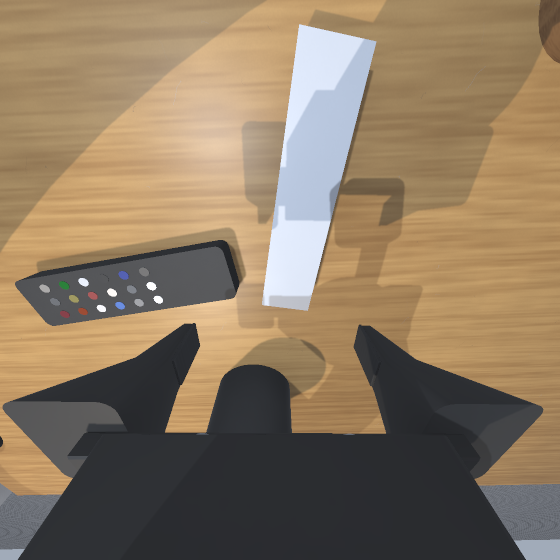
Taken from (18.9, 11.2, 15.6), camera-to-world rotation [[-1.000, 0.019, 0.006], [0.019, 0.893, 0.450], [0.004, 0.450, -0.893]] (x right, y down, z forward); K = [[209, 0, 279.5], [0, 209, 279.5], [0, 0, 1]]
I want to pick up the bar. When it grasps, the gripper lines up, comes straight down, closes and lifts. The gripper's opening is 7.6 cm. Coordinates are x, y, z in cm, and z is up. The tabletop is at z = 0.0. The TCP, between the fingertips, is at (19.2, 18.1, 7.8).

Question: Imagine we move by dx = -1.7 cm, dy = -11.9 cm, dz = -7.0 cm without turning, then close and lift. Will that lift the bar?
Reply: Yes

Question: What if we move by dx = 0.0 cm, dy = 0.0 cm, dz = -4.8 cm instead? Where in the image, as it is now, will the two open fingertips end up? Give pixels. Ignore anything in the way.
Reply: (222, 287) and (333, 288)
